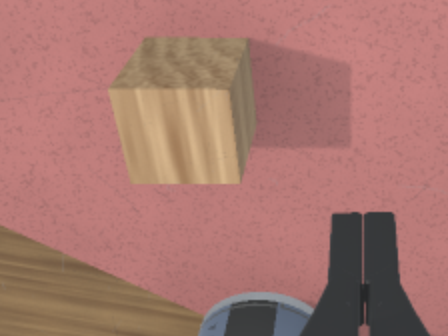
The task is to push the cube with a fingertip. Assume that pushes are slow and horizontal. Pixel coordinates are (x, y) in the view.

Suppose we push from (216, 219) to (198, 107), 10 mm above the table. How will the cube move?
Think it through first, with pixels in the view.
In the view, it goes mostly up.
The center of mass is at (191, 108). Projected to the push's height, it's at (197, 96).
The push's line passes through the center of mass.
Pushing up, through the center of mass, slides it with almost no turn.
Answer: It slides along with almost no turn.
